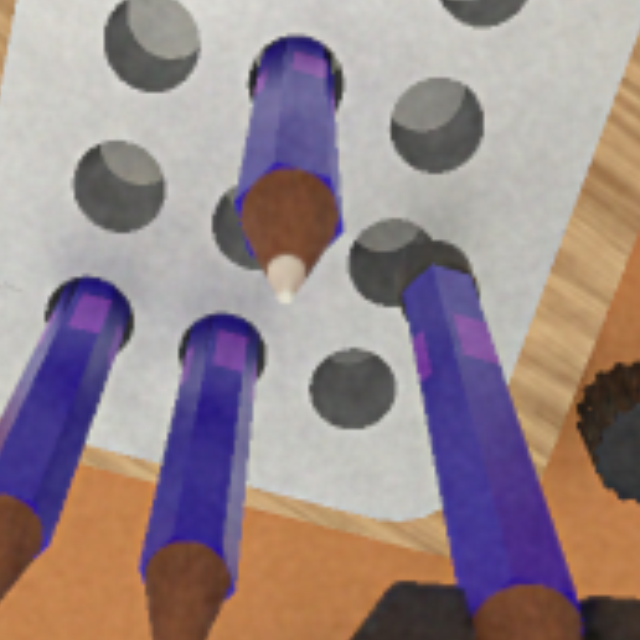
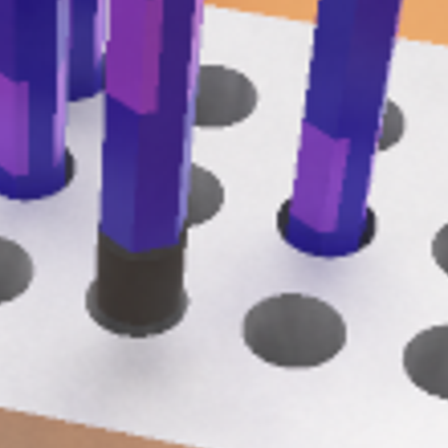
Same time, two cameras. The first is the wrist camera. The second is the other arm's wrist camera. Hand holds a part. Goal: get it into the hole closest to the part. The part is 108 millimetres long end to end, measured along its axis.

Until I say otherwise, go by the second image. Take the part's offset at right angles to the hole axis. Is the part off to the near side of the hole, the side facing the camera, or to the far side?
near

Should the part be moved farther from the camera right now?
Yes

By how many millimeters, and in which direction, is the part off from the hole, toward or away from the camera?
5 mm toward the camera
